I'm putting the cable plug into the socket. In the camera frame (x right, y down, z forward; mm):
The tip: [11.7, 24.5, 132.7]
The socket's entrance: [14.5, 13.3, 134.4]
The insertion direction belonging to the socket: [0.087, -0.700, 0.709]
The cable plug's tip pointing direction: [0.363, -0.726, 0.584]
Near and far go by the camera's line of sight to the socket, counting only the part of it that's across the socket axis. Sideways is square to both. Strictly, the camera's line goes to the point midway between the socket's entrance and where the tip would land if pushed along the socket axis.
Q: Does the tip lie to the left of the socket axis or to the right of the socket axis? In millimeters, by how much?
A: 2.4 mm left

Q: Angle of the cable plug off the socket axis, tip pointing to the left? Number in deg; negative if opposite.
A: -17

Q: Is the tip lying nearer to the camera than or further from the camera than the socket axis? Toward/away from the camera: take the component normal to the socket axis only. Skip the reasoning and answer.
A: Further

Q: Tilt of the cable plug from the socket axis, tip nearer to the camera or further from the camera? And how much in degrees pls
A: 5° nearer
